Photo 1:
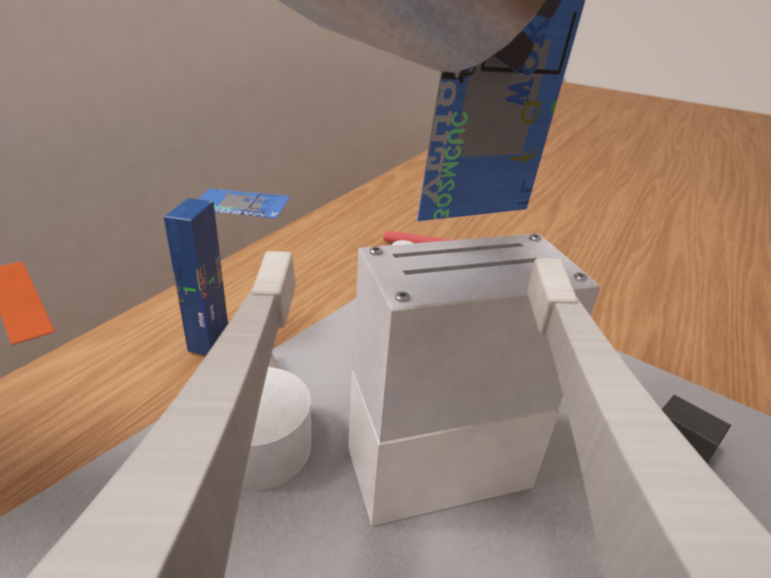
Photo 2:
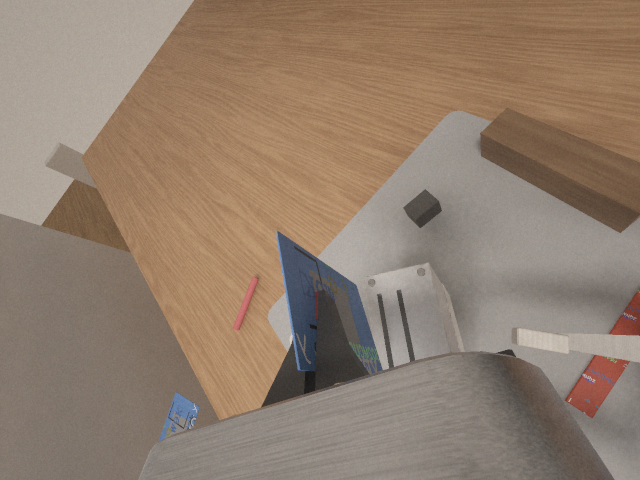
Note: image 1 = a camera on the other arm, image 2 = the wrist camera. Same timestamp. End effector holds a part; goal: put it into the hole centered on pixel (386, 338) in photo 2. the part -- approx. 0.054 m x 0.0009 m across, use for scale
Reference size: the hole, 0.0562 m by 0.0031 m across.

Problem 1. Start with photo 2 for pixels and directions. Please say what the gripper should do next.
Tilt the part's rear end 3° toward the bottom of the picture, pivoting on its tip. Turn it 11° clockwise, as seen from its rear end. Shift the part 5 mm toward the bottom of the picture and 8 mm nearer to the camera. Then push it straight in.
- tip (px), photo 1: (474, 214)
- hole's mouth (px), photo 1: (460, 250)
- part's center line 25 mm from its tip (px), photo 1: (488, 153)
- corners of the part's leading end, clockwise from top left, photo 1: (419, 220), (522, 209), (524, 209), (421, 221)
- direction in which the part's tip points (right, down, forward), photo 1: [-0.12, 0.85, 0.52]
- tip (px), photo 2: (368, 326)
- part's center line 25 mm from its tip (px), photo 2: (352, 319)
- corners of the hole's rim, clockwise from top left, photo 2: (376, 294), (381, 293), (398, 390), (392, 390)
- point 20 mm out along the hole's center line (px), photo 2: (376, 336)
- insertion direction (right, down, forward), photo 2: [0.48, 0.34, 0.81]
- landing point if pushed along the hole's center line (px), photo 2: (375, 327)
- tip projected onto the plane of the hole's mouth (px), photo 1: (470, 241)
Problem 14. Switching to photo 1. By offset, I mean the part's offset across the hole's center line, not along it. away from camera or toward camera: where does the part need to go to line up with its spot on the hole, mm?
toward camera, 9 mm
